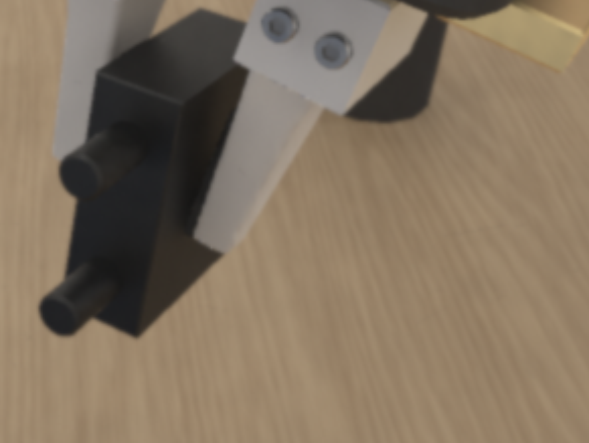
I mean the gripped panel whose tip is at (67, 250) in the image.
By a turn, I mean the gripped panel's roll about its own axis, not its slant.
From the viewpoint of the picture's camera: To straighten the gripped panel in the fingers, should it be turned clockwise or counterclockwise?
Clockwise
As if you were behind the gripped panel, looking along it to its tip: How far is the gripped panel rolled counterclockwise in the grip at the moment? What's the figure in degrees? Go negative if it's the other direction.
-9
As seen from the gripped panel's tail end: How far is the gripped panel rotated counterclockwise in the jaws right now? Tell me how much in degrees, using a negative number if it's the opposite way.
-9
